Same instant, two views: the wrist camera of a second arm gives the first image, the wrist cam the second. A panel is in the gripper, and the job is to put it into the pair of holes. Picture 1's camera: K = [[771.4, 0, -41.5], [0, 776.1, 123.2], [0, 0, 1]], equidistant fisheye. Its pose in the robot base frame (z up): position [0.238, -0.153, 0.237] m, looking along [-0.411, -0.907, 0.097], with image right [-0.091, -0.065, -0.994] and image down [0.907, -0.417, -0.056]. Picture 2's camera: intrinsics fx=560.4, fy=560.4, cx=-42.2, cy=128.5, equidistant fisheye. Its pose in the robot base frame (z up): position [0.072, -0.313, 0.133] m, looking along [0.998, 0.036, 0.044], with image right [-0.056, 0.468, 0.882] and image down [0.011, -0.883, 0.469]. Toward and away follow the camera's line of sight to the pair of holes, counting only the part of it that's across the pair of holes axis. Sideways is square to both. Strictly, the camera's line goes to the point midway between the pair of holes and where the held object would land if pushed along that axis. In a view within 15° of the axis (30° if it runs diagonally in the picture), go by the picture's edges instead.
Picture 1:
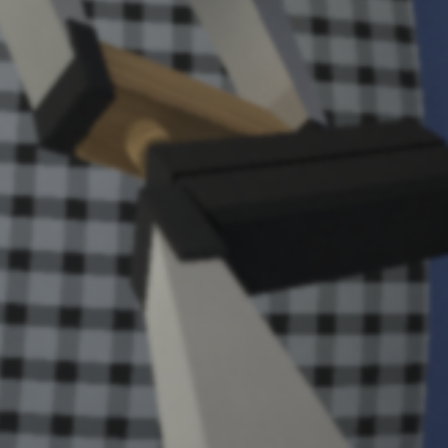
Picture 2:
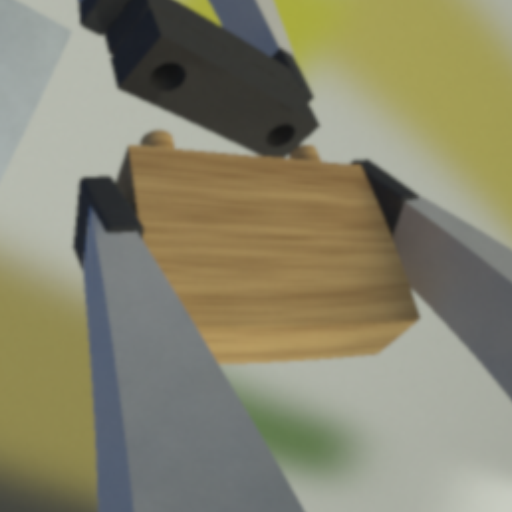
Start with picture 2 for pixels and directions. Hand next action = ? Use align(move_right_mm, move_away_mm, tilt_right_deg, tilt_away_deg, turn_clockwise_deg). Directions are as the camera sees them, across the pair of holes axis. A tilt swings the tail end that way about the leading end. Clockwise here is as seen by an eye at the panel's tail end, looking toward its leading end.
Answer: align(2.5, -6.5, 2, 3, 23)
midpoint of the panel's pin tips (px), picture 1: (247, 190)
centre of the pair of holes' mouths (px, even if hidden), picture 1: (286, 173)
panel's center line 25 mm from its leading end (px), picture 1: (198, 138)
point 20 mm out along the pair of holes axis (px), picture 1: (236, 131)
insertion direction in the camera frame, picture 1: [0.15, 0.36, -0.92]
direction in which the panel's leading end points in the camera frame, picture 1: [0.09, 0.36, -0.93]
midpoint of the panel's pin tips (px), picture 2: (233, 147)
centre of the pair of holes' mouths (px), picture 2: (229, 108)
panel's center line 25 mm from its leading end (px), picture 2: (258, 234)
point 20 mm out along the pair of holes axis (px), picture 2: (255, 174)
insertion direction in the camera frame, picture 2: [0.05, -0.71, 0.70]
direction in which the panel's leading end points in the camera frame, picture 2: [0.10, -0.69, 0.71]
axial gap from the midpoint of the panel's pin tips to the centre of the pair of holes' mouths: 5.9 mm
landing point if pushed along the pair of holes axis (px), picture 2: (226, 129)
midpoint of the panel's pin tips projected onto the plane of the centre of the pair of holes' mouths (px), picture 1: (262, 204)
